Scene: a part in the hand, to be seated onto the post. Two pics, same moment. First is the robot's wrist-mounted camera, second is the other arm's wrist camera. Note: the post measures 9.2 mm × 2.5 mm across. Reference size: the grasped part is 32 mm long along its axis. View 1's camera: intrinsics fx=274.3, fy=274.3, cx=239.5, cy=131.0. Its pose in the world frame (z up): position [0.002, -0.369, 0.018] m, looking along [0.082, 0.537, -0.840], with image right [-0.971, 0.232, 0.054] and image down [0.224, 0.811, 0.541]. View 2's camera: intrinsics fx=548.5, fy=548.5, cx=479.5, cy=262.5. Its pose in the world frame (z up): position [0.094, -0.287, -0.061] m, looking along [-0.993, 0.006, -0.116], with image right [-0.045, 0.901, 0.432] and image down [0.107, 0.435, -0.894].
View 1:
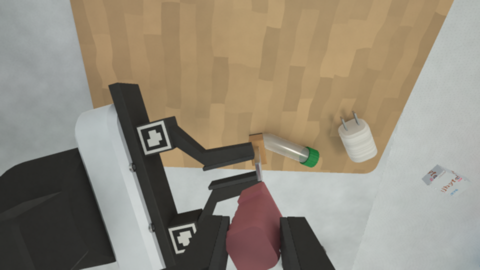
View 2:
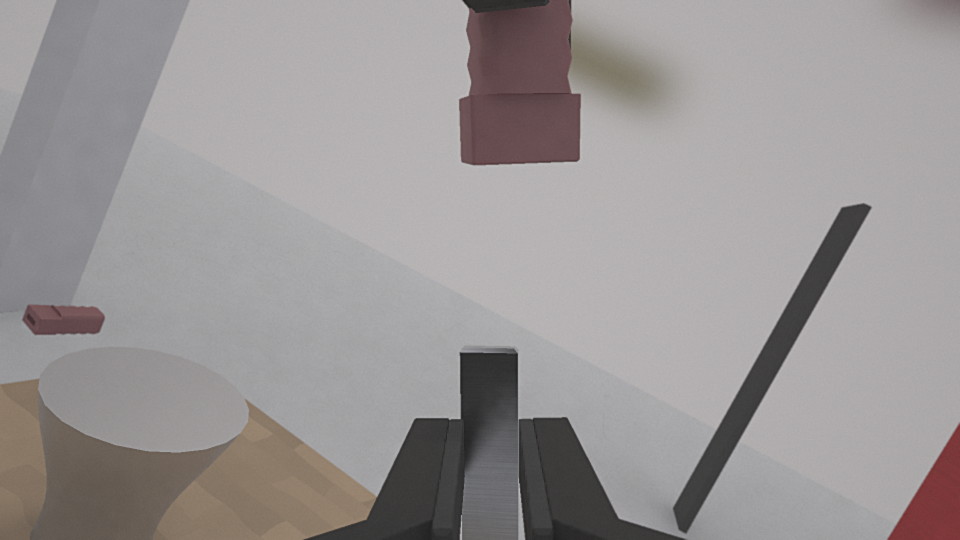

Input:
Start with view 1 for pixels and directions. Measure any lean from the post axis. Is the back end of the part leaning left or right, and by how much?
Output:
Left, 7°

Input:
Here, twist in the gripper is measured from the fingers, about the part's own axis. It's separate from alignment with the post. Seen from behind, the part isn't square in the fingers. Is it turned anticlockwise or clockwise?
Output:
anticlockwise

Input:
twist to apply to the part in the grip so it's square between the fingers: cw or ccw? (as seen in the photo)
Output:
cw

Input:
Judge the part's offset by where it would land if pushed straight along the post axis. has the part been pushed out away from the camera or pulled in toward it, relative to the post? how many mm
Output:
pushed out away from the camera, 4.6 mm

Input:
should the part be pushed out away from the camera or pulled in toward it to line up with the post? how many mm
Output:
pulled in toward the camera, 4.6 mm

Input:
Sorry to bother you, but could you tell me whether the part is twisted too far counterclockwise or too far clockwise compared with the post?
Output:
Counterclockwise

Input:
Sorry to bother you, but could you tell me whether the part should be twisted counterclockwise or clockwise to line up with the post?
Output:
Clockwise

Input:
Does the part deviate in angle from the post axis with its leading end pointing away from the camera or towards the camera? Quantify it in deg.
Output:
towards, 1 deg
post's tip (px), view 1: (258, 172)
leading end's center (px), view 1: (262, 204)
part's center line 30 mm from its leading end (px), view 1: (251, 247)
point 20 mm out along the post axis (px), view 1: (259, 185)
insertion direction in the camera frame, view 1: [0.05, -0.13, 0.99]
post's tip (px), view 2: (489, 346)
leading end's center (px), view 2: (518, 162)
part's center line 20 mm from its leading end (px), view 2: (517, 21)
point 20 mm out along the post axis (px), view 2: (488, 220)
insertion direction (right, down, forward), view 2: [0.01, 0.99, 0.11]
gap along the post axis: 28.9 mm
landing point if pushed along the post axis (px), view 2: (518, 347)
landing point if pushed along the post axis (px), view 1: (260, 181)

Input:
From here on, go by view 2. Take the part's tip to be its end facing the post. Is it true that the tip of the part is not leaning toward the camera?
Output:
Yes

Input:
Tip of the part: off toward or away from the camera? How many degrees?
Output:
Away, 7°
